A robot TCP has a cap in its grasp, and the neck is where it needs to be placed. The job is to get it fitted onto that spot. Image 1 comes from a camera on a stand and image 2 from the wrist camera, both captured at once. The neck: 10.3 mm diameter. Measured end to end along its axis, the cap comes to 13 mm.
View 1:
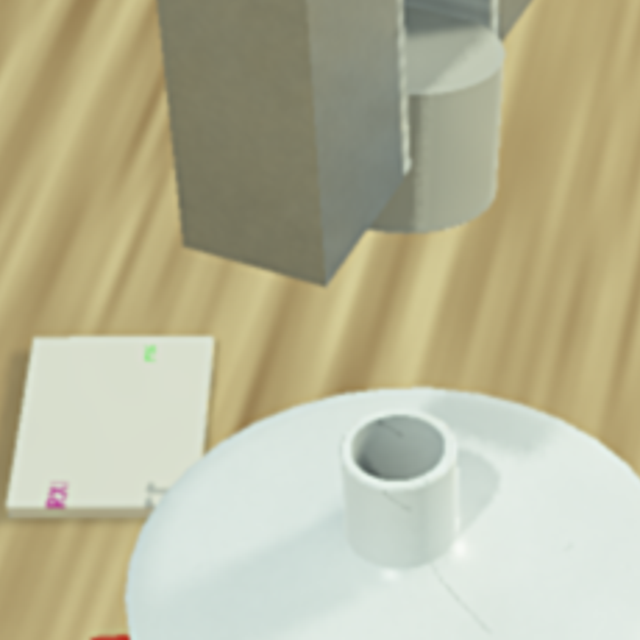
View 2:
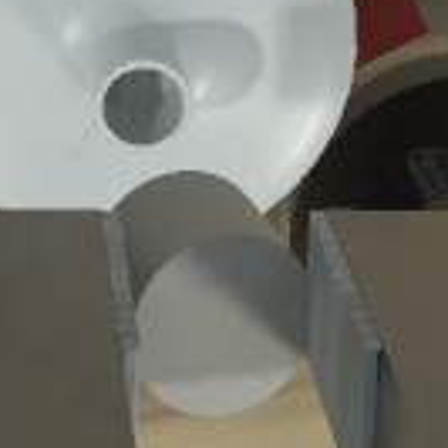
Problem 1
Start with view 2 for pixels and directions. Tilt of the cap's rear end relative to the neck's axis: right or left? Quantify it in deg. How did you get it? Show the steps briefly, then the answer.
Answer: Leading end at (178, 254)
10 mm back along its center line: (215, 310)
If it were straight, that would be at (191, 312)
The difference has a component of 24.0 px right
At about 12.37 px/mm, that's 24.0 / 12.37 = 1.9 mm
Its rear end leans asin(1.9 / 10) = 11° that way, so its leading end points left
So: right, 11 degrees
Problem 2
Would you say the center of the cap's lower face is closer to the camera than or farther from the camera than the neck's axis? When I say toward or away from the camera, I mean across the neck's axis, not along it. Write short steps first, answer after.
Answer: View 2: leading end at (178, 254), neck at (143, 106)
View 1: leading end at (399, 188), neck at (397, 447)
Let g be the gap along the axis, d the offset away from view 2's camera, and s the offset to the right in view 2
s ≈ 0.1 mm
In view 2 it looks 12.8 mm out along the axis: 0.4 g + 0.92 d = 12.8
In view 1 it looks 21.0 mm out along the axis: 0.72 g - 0.15 d + 0.68 s = 21.0
Solving: g = 29.3 mm, d = 1.2 mm
So: farther
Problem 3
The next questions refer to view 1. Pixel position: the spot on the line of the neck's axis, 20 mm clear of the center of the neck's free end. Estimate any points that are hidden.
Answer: (390, 275)
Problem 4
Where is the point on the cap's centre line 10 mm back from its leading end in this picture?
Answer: (404, 78)
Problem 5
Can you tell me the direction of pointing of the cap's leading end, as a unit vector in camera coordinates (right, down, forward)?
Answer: [-0.05, 0.85, 0.53]
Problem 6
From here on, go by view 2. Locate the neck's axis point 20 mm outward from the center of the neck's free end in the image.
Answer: (163, 193)
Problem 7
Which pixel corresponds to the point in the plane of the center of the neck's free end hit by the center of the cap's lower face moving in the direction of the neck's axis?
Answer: (146, 116)
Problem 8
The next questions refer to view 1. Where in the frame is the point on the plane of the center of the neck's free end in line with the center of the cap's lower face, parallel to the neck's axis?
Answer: (410, 448)
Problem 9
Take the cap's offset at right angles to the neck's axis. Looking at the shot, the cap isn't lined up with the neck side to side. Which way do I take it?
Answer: Left
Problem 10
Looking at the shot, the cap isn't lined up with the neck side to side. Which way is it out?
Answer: Right
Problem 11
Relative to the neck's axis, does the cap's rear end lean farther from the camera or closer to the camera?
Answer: farther
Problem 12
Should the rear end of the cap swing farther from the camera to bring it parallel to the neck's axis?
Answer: no
